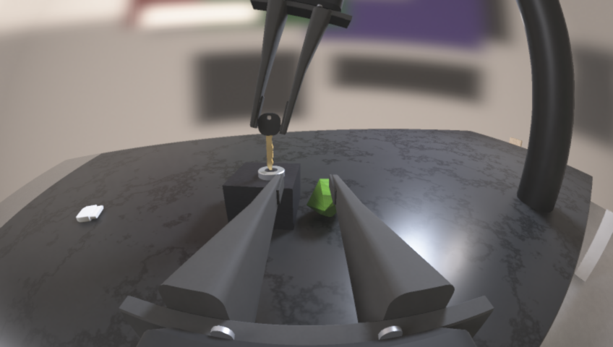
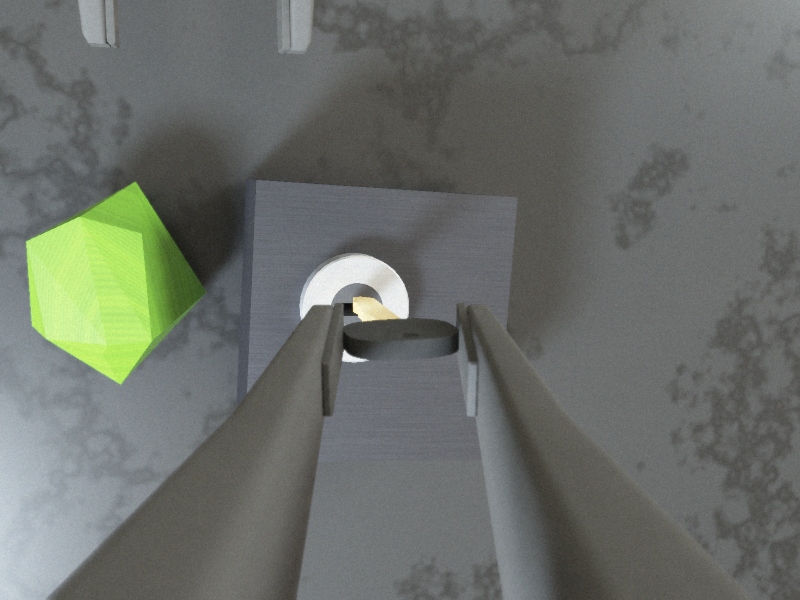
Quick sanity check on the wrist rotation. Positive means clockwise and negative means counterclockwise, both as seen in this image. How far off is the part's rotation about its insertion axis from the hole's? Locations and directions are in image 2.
-5°

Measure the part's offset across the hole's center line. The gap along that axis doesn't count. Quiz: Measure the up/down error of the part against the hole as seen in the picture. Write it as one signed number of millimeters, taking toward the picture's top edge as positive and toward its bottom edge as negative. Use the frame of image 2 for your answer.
+2.0 mm

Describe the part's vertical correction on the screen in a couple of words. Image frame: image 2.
Move it down

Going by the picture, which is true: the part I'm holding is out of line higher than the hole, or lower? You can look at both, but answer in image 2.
higher
